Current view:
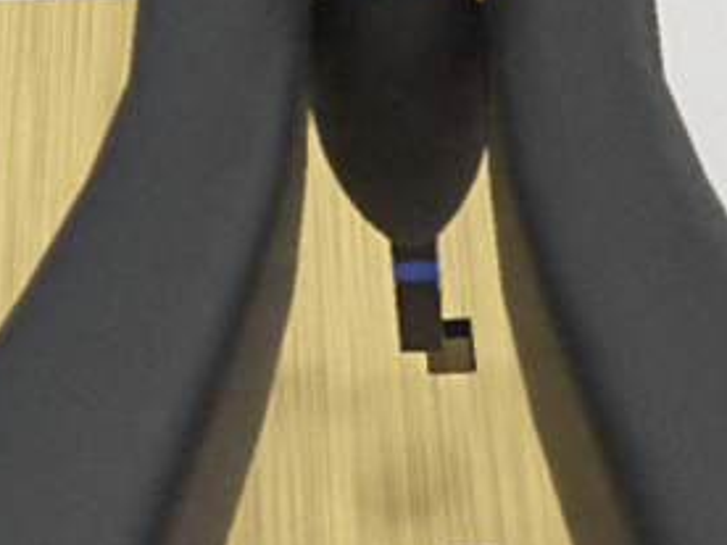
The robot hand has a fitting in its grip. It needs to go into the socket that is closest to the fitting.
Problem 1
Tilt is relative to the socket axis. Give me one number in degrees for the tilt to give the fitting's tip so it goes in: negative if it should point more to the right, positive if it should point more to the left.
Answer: +3°
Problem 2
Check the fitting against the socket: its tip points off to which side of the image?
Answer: Right
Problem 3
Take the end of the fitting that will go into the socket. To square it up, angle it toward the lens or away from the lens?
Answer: Toward the lens
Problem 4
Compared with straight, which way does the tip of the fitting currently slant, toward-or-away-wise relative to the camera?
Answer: Away from the camera
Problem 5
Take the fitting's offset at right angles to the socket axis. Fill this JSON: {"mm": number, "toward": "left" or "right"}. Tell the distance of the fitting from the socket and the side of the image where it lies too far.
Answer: {"mm": 2, "toward": "left"}
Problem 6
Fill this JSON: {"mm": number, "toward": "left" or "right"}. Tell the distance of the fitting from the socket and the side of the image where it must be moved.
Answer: {"mm": 2, "toward": "right"}
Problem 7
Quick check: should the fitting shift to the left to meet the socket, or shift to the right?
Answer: It should shift to the right.
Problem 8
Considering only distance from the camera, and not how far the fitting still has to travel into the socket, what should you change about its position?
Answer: Move it farther from the camera
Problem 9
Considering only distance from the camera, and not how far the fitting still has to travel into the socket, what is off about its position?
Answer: It is too close to the camera
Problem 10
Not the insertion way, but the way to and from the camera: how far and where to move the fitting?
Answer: 5 mm farther from the camera
